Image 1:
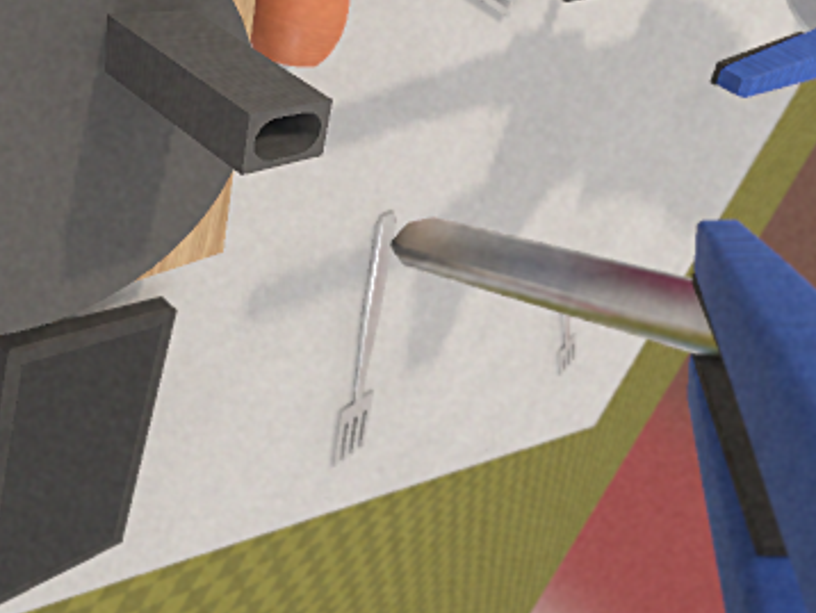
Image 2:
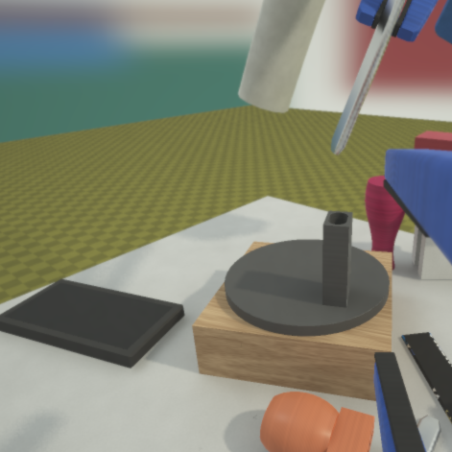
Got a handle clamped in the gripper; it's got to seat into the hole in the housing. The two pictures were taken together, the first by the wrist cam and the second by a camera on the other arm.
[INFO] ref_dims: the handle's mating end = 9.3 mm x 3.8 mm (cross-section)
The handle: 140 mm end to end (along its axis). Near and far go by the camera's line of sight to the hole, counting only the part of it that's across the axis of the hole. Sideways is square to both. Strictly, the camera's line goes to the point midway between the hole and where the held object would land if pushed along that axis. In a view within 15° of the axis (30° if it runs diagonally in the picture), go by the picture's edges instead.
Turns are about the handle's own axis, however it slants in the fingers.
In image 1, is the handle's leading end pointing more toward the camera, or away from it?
away
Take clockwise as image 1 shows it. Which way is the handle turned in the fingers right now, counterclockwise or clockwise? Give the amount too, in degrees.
counterclockwise, 28°
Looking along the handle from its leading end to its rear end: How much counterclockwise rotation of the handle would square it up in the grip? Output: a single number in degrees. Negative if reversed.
28
